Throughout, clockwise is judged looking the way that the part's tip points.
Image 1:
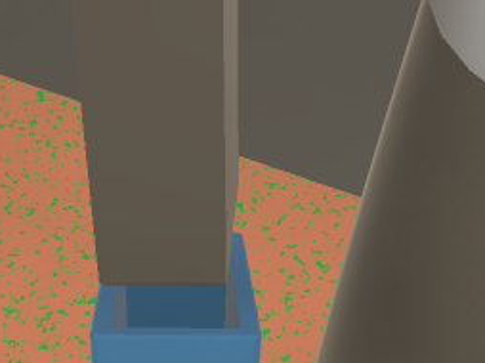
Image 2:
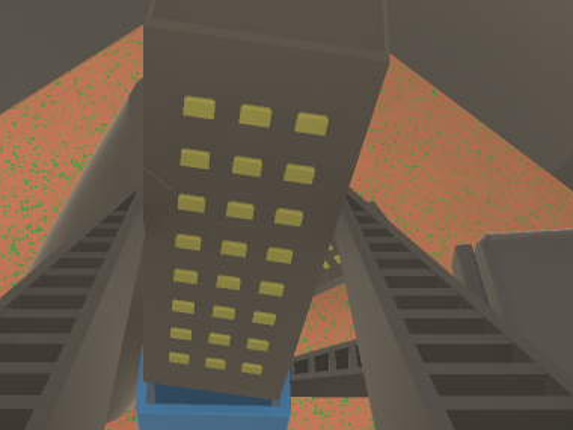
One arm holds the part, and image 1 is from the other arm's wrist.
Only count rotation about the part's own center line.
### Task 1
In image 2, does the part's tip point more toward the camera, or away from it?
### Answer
Away
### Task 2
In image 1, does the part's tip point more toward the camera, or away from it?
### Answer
Away
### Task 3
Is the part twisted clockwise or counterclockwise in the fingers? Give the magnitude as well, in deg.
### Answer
Clockwise, 6 degrees
